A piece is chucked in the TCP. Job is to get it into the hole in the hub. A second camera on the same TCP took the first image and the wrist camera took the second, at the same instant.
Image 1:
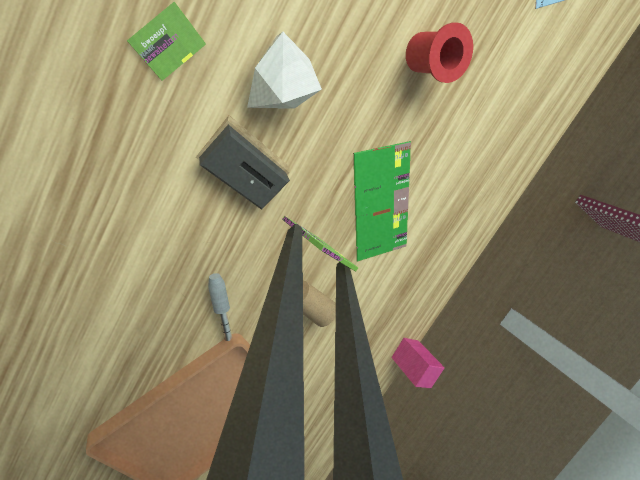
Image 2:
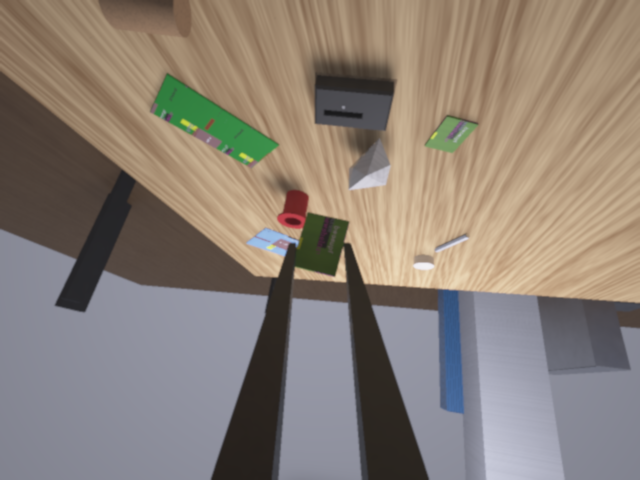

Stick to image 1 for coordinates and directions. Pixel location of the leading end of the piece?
(300, 228)
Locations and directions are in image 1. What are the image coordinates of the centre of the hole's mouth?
(257, 176)
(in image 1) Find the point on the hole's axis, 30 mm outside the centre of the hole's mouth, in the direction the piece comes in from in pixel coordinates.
(265, 198)
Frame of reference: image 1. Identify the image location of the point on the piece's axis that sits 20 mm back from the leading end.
(324, 247)
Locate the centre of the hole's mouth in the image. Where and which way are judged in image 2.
(342, 114)
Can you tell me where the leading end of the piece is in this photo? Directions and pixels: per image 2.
(328, 217)
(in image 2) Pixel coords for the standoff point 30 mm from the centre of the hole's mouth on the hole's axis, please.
(338, 142)
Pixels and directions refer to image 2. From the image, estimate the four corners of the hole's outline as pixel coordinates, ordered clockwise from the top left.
(324, 110), (362, 113), (361, 118), (324, 114)
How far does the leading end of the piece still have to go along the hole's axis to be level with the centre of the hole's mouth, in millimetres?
78.0 mm
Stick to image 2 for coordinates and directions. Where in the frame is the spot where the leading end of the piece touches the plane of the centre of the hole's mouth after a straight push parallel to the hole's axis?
(341, 131)
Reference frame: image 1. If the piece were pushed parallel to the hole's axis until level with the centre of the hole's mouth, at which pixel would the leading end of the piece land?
(271, 161)
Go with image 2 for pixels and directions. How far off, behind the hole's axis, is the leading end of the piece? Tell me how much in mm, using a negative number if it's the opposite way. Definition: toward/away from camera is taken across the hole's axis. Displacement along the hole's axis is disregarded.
+12.9
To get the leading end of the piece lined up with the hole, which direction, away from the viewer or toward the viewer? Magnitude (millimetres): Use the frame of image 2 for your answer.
12.9 mm toward
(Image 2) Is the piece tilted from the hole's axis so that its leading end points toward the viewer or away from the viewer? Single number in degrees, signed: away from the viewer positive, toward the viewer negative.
-16
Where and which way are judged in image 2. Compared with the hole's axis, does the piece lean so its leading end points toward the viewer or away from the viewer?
Toward
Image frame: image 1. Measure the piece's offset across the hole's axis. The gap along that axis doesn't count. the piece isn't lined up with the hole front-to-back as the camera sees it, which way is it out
forward, toward the camera
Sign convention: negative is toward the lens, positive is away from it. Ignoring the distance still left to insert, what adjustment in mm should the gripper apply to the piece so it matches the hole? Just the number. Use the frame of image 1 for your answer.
6.2
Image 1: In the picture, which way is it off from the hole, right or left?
right
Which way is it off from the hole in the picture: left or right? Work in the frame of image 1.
Right
